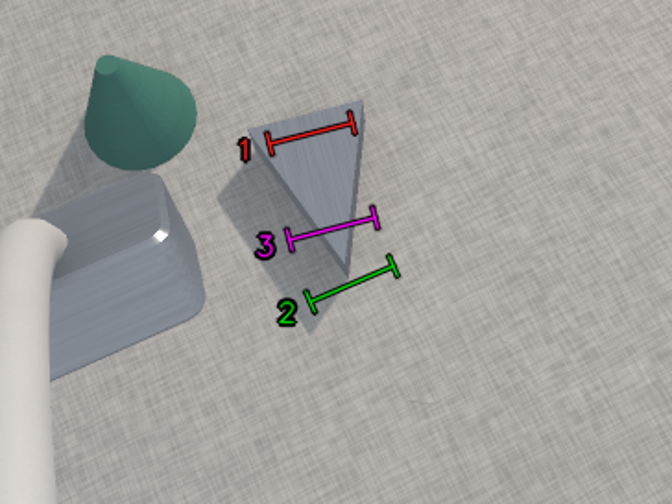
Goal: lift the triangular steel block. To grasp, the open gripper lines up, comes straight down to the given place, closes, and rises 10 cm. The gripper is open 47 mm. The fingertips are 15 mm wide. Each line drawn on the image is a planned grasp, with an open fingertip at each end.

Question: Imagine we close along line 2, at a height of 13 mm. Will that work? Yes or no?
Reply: No
